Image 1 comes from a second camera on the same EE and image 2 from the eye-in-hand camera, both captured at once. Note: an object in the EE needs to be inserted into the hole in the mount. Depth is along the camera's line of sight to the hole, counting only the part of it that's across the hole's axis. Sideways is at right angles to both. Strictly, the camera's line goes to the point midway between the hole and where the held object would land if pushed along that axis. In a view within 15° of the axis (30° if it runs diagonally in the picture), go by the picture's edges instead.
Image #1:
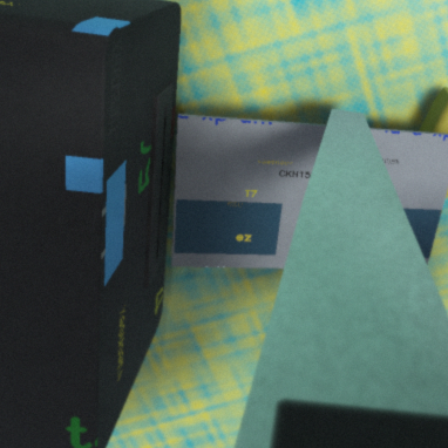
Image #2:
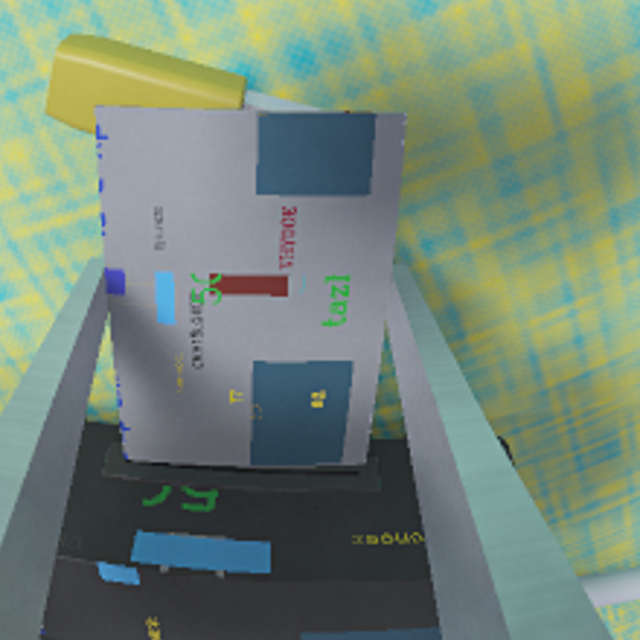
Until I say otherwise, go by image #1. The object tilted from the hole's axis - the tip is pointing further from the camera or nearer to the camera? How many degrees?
4° nearer

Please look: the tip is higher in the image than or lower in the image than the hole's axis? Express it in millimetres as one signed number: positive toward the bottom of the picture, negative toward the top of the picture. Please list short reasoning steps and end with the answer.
Tip at (174, 194), hole at (161, 186)
Gap along the axis ≈ 4.8 mm
Pushed straight in, it lands at (158, 193)
Its miss has a component of 7.2 px toward the bottom of the picture
Scale that way ≈ 3.71 px/mm
Offset = 7.2 / 3.71 = 1.9 mm
=> 1.9

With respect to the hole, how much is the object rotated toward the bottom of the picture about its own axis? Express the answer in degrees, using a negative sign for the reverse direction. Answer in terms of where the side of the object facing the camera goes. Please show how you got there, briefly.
Across its tip, its midline runs from (171, 262) to (177, 119)
Matched to the hole, that would run from (170, 265) to (178, 117)
So it's rolled about 3° toward the bottom of the picture
=> 3

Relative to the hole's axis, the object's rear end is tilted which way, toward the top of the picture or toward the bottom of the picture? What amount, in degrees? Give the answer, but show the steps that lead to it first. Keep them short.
Tip at (174, 194)
50 mm back along its center line: (337, 201)
If it were straight, that would be at (338, 212)
The difference has a component of 10.4 px toward the top of the picture
At about 3.5 px/mm, that's 10.4 / 3.5 = 3.0 mm
Its rear end leans asin(3.0 / 50) = 3° that way, so its tip points toward the bottom of the picture
=> 3° up
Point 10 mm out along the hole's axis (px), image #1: (194, 189)
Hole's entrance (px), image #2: (241, 470)
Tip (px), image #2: (245, 465)
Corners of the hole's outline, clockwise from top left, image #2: (130, 458), (355, 471), (355, 475), (129, 462)
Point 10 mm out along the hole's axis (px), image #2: (242, 444)
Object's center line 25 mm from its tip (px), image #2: (246, 386)
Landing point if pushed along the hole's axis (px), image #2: (244, 477)

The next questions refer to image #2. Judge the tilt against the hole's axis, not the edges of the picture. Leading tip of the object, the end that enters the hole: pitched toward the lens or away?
Toward the lens

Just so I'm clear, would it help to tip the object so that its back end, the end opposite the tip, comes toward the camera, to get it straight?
Yes
